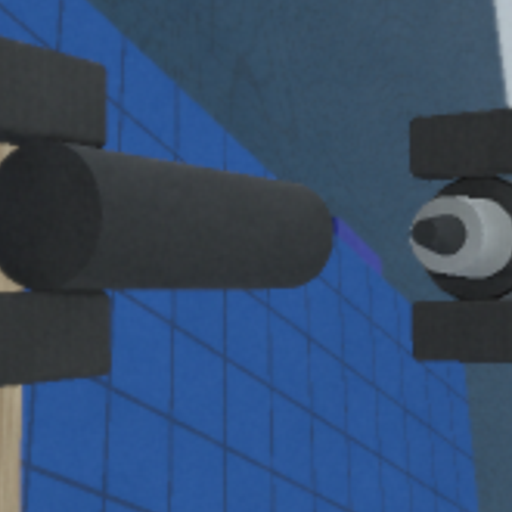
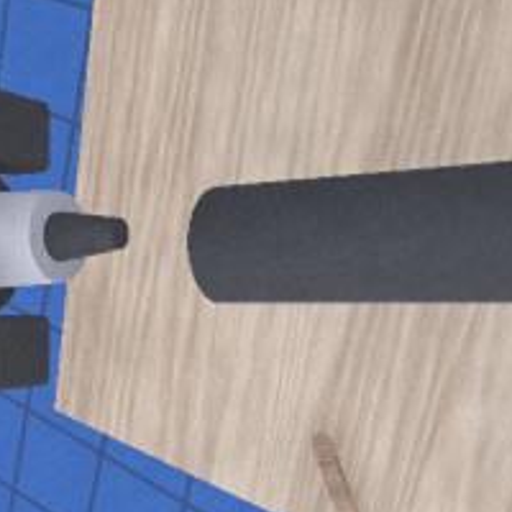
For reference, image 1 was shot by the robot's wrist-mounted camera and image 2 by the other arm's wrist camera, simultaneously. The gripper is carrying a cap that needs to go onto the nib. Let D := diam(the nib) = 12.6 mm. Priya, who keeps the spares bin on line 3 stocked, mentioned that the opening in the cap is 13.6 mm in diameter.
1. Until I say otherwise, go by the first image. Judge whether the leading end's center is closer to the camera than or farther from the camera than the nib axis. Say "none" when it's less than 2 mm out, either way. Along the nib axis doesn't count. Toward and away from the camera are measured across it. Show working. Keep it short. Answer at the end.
The first image: leading end at (286, 235), nib at (423, 232)
The second image: leading end at (218, 245), nib at (120, 233)
Let g be the gap along the axis, d the offset away from the first image's camera, and s the offset downward in the first image
s ≈ 2.3 mm
In the first image it looks 20.1 mm out along the axis: 0.36 g + 0.93 d - 0.02 s = 20.1
In the second image it looks 13.2 mm out along the axis: 0.81 g + 0.58 d + 0.13 s = 13.2
Solving: g = 0.6 mm, d = 21.4 mm
Answer: Farther
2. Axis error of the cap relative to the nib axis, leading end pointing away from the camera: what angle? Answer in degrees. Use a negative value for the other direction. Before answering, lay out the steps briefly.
Leading end at (286, 235)
50 mm back along its center line: (83, 219)
If it were straight, that would be at (77, 218)
The difference has a component of 5.8 px closer to the camera
At about 7.18 px/mm, that's 5.8 / 7.18 = 0.8 mm
Its back end leans asin(0.8 / 50) = 1° that way, so its leading end points farther from the camera
Answer: 1
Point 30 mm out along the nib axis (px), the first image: (331, 222)
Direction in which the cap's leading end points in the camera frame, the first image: [0.46, -0.02, 0.89]
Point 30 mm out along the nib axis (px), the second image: (362, 220)
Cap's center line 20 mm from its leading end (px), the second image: (356, 239)
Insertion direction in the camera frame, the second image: [-0.82, 0.00, 0.57]
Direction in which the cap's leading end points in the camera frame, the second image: [-0.82, 0.00, 0.58]
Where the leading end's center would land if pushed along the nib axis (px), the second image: (214, 245)
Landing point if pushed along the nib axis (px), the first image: (288, 236)
